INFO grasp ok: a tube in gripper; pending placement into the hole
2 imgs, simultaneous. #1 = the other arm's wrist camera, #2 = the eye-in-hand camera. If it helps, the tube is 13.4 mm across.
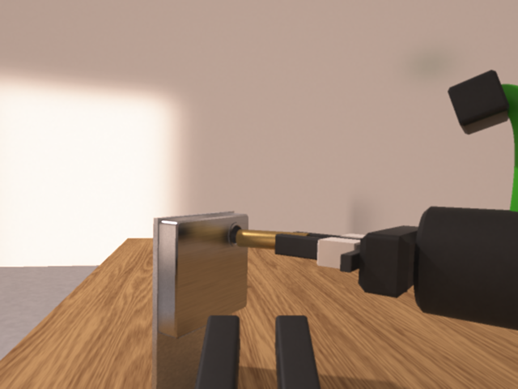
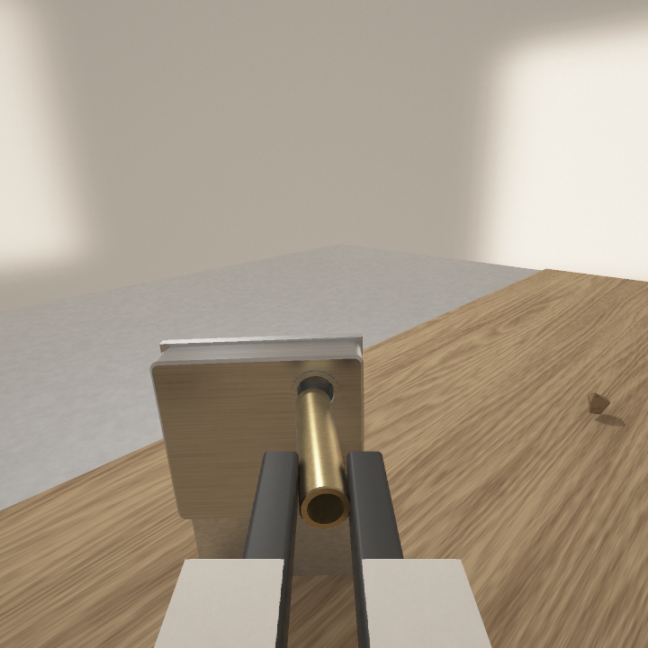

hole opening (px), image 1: (236, 234)
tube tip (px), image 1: (240, 238)
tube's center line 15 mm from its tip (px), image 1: (258, 239)
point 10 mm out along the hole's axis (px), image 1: (247, 235)
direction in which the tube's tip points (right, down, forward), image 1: [-0.88, -0.01, 0.47]
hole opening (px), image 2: (315, 393)
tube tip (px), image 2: (312, 404)
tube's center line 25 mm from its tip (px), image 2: (317, 442)
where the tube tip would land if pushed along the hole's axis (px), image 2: (313, 398)
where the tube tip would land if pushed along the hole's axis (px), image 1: (235, 237)
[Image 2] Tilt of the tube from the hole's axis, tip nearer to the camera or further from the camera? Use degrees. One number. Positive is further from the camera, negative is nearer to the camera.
+2
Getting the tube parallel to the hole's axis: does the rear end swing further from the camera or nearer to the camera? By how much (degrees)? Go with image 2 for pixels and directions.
2 degrees further
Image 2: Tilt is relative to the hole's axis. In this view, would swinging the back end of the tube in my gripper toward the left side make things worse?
No
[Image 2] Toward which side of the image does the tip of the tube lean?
Left
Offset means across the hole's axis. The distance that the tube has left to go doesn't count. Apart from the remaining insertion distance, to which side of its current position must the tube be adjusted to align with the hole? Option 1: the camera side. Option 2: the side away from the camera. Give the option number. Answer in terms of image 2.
1
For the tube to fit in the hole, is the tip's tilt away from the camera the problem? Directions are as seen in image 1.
No
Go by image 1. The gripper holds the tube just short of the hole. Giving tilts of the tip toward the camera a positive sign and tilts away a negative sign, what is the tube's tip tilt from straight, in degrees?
+4°
